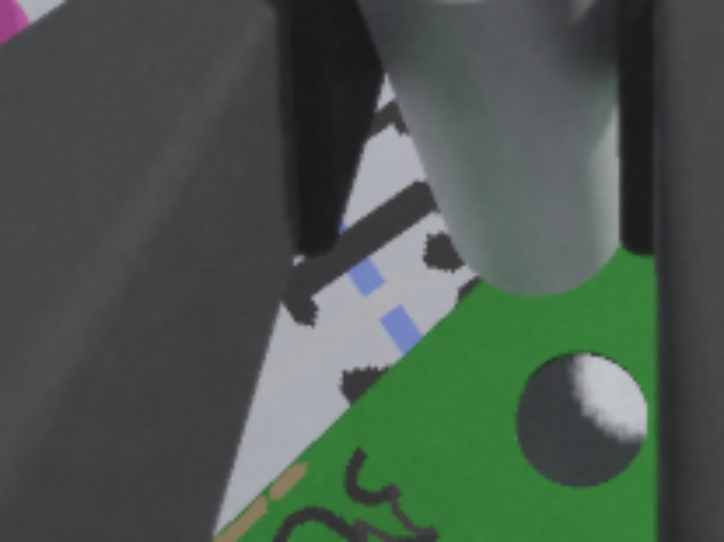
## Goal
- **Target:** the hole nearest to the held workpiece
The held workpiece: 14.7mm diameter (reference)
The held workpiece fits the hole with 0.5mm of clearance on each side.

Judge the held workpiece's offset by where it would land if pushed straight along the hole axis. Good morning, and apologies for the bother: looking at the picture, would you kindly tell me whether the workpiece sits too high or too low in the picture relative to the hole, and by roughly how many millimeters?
Too high, by 4.9 mm
